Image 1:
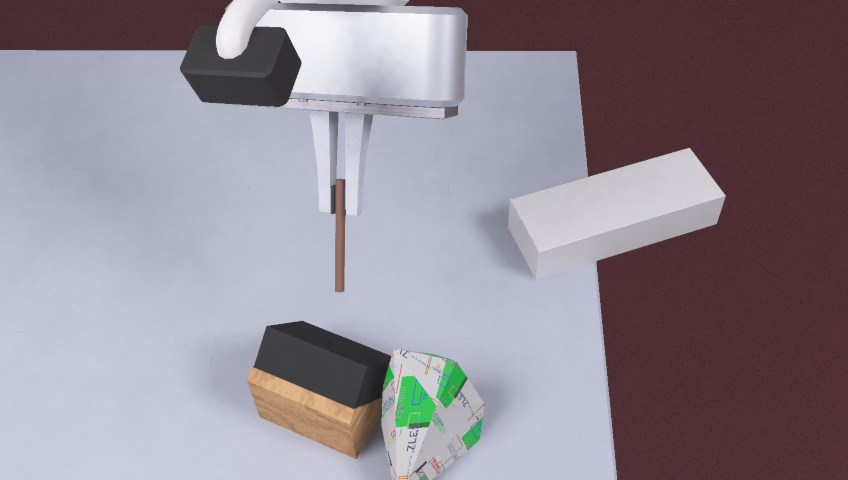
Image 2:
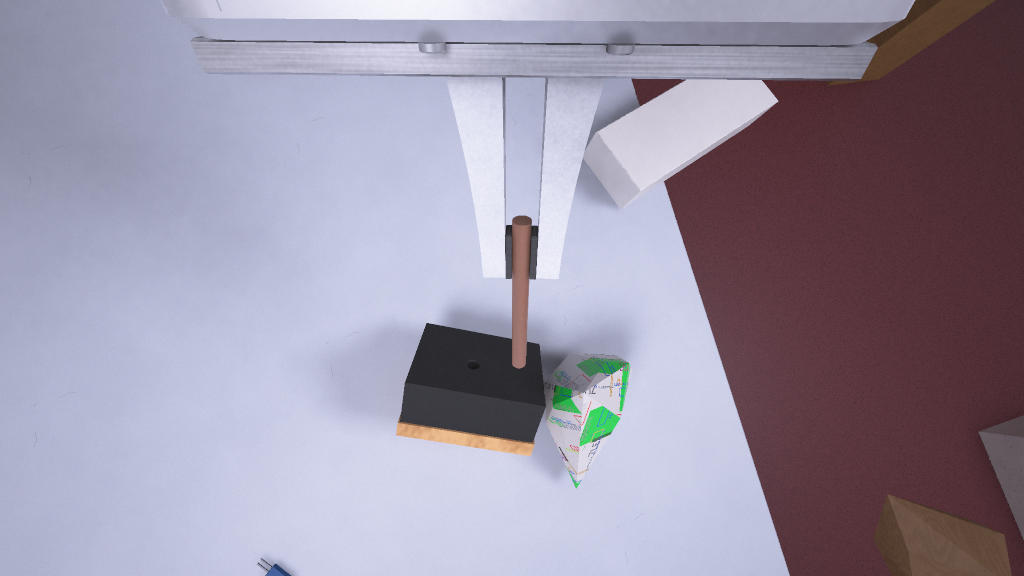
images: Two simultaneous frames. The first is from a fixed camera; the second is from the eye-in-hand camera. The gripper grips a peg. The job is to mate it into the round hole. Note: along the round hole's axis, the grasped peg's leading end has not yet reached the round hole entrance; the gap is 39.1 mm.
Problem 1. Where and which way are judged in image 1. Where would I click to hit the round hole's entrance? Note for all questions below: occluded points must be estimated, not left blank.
x=325, y=340
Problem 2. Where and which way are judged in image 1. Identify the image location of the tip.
x=339, y=290
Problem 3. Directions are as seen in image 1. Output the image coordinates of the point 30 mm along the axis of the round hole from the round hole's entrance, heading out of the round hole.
x=339, y=294
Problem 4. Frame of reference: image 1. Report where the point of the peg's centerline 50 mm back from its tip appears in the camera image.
x=340, y=204
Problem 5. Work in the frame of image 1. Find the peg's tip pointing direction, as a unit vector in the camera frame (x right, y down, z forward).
[-0.03, 0.97, 0.23]
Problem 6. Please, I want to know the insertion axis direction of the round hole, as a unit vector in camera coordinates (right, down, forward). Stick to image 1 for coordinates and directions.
[-0.31, 0.95, 0.08]
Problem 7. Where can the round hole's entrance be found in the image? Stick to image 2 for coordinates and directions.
x=473, y=364
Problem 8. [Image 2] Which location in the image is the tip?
x=518, y=362
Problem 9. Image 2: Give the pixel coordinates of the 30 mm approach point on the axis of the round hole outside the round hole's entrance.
x=483, y=317
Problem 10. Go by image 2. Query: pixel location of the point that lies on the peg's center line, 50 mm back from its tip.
x=521, y=260
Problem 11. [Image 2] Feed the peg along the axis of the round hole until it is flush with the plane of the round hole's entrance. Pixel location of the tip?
x=498, y=431
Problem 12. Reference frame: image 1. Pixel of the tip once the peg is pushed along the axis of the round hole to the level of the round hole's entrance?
x=319, y=355
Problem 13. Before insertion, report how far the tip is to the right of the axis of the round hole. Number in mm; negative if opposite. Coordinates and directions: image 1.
-0.7
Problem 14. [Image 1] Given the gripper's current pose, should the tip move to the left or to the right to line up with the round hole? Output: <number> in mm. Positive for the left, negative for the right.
-0.7
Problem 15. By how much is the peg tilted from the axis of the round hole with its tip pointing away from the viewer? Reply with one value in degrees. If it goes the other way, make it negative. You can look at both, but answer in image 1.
8
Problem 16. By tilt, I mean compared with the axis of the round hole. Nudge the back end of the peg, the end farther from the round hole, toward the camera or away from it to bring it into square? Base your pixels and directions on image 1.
Away from it
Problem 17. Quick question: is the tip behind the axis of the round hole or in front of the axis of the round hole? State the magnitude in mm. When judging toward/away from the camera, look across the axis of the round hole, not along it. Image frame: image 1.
In front, 43.5 mm
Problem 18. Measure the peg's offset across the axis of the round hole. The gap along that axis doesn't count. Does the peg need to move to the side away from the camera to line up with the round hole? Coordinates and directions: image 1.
Yes
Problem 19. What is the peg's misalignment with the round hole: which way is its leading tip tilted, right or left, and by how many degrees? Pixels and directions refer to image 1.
Right, 16 degrees
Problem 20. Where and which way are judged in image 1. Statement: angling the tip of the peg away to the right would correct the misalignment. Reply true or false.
false
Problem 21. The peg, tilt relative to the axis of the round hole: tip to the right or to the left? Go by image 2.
Right
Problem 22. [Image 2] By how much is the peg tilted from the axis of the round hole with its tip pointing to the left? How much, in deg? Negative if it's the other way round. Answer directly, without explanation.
-11
